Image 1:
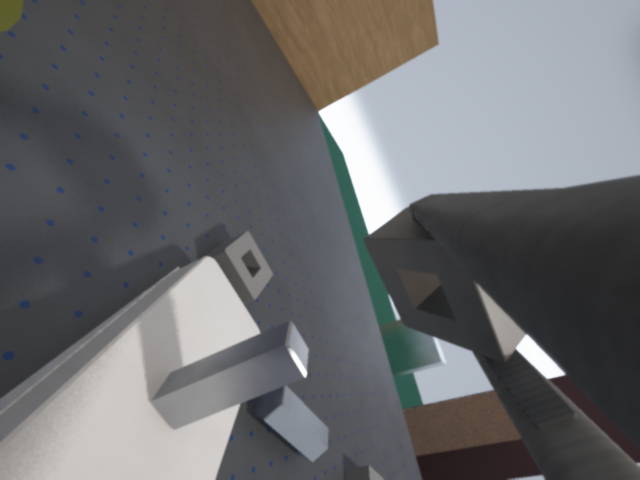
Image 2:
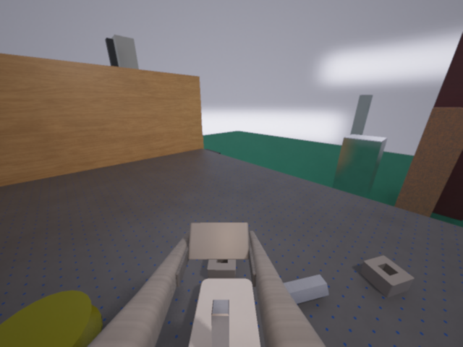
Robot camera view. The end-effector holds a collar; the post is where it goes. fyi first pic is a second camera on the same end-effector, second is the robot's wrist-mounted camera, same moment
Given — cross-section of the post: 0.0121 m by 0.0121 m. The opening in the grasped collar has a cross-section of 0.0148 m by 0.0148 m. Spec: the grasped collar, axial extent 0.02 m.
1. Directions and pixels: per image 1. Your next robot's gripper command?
Swing the collar's tail end 17 degrees toward the bottom of the picture and 29 degrees toward the viewer, pivoting on its leading end. Then push it straight on.
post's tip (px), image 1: (299, 346)
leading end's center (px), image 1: (424, 293)
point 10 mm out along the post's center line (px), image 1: (329, 334)
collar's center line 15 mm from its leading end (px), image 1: (456, 264)
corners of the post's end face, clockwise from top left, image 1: (292, 322), (308, 349), (306, 372), (288, 343)
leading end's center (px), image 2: (220, 256)
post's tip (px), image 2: (220, 306)
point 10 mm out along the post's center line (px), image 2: (220, 294)
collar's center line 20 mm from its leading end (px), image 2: (220, 225)
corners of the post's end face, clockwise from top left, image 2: (213, 299), (228, 299), (227, 313), (212, 313)
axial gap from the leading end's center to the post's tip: 39.4 mm
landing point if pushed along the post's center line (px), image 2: (220, 305)
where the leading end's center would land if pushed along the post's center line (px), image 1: (299, 345)
